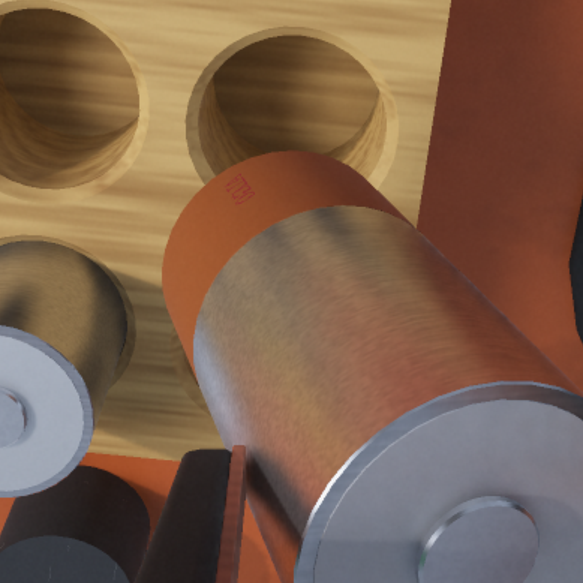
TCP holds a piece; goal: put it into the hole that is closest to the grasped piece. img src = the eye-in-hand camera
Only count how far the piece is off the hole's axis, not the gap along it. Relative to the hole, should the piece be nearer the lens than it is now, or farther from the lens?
Nearer

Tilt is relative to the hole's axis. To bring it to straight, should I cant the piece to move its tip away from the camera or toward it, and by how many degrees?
Tip toward the camera, 2°

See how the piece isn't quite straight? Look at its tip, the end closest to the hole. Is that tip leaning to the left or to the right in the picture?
Left
